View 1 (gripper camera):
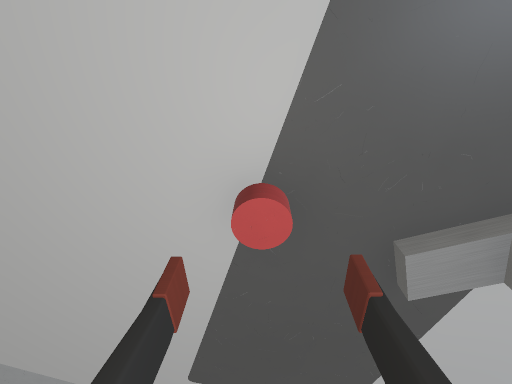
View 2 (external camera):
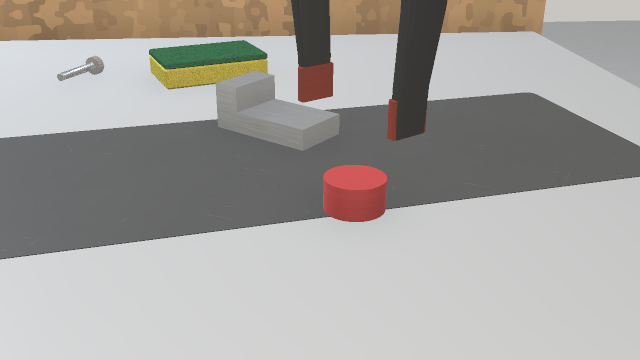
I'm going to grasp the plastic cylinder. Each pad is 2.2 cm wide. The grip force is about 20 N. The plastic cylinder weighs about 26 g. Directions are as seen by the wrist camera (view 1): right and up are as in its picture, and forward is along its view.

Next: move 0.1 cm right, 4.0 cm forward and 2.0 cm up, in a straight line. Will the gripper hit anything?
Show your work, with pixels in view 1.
Path of the gripper's tip: (265, 274) to (264, 224)
Height above the table: 6.3 cm to 1.8 cm
Nothing is in the way.
Answer: No

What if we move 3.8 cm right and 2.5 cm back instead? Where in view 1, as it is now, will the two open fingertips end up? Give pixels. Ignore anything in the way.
(261, 295) and (463, 293)

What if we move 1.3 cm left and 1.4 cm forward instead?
(170, 266) and (313, 264)

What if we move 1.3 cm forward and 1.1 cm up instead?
(192, 248) and (337, 246)

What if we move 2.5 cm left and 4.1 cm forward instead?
(167, 254) and (287, 253)
